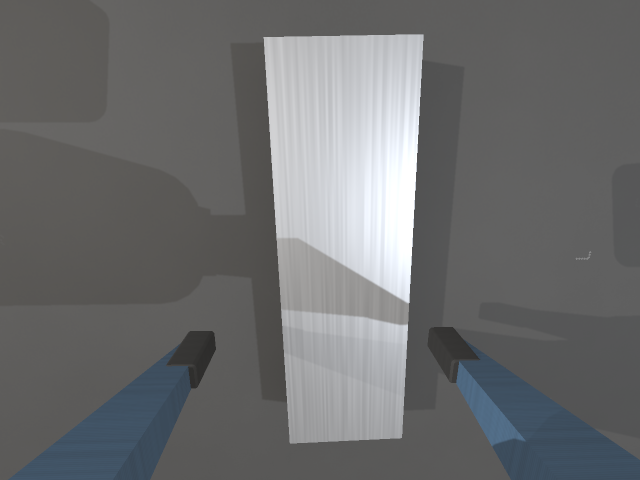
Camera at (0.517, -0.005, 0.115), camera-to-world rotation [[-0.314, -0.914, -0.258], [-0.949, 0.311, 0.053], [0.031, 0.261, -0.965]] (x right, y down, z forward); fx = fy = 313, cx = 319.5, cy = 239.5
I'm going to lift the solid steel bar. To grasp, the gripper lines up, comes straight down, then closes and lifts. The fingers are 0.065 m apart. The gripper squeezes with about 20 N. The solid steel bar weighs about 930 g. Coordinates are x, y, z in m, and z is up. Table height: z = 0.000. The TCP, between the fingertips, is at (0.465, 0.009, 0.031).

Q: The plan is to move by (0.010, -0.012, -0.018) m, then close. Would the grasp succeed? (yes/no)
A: yes
